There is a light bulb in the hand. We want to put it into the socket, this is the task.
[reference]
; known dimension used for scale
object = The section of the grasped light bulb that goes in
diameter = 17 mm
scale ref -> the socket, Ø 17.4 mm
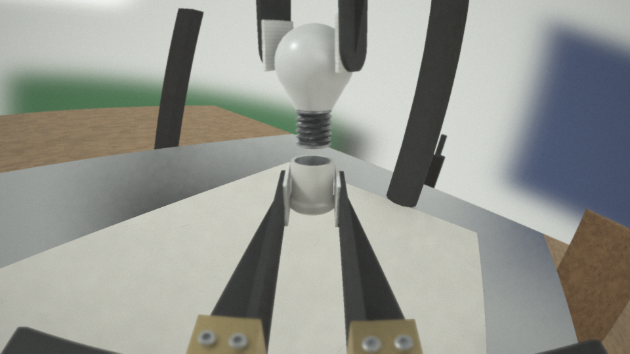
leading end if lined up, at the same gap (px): (312, 143)
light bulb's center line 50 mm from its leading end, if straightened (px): (314, 35)
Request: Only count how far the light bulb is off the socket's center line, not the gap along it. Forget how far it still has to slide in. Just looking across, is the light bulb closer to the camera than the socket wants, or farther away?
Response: closer
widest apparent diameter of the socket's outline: 36 px
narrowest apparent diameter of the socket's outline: 10 px
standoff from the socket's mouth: 8.4 mm
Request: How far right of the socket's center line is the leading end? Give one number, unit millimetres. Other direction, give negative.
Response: 0.4
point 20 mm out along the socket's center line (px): (312, 119)
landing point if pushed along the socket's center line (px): (313, 162)
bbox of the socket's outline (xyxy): [294, 155, 330, 165]
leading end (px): (313, 144)
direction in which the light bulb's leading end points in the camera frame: [-0.01, 0.95, 0.33]
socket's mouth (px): (312, 160)
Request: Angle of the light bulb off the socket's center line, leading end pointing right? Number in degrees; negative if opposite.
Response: 0
